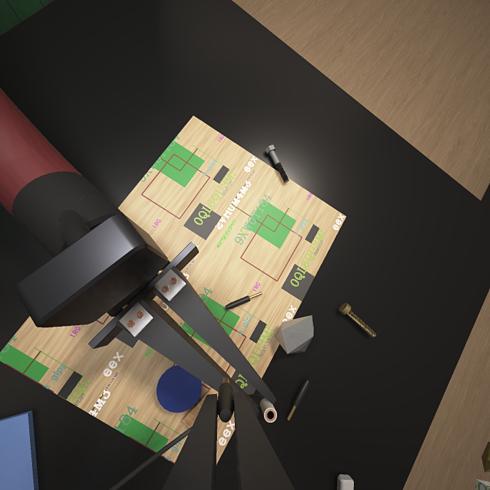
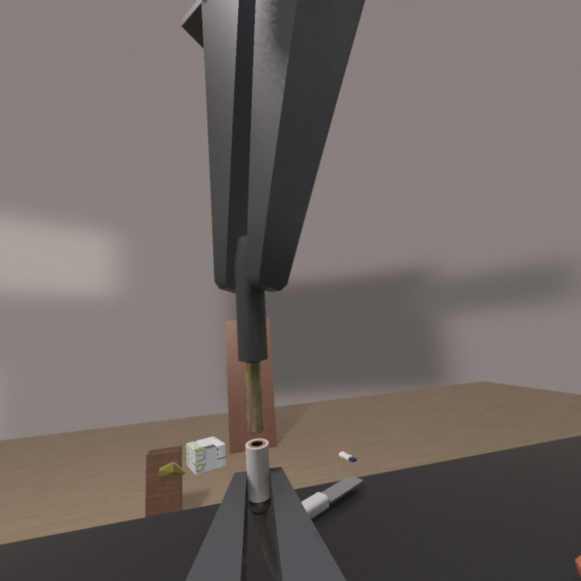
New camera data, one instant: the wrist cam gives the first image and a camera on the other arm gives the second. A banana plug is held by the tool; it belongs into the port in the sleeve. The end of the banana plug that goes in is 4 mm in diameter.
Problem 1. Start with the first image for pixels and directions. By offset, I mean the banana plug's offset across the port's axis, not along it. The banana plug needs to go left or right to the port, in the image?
Right
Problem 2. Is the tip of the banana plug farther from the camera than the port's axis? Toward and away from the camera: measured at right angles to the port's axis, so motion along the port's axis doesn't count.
No
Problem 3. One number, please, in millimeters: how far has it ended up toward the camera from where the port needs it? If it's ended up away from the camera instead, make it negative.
+34.5 mm
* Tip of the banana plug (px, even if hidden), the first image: (225, 380)
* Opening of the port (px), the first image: (270, 415)
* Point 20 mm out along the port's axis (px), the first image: (276, 429)
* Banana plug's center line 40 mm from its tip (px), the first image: (225, 406)
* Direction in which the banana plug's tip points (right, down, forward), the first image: [-0.08, 0.25, 0.97]
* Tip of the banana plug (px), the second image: (256, 431)
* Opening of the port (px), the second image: (257, 443)
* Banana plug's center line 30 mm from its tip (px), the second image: (251, 312)
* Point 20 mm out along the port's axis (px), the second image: (254, 391)
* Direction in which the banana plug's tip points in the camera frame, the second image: [0.05, 1.00, -0.07]
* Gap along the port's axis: 20.9 mm
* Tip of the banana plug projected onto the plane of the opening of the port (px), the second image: (260, 518)
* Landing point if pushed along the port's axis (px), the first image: (225, 371)
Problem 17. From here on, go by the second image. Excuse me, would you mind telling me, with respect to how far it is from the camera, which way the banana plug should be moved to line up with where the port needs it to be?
Farther from the camera
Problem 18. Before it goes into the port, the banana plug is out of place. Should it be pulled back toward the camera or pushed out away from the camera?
Pushed out
